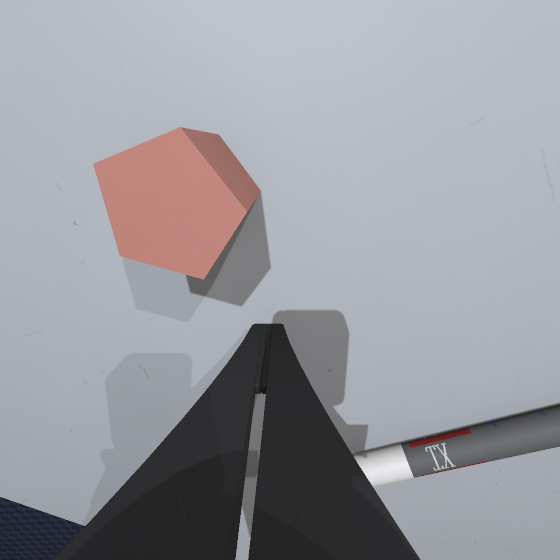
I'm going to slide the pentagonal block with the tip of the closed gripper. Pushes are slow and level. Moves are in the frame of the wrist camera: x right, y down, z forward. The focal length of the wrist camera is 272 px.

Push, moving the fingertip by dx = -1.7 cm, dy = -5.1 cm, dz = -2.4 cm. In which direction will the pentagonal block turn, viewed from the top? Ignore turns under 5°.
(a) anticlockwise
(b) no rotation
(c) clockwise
b
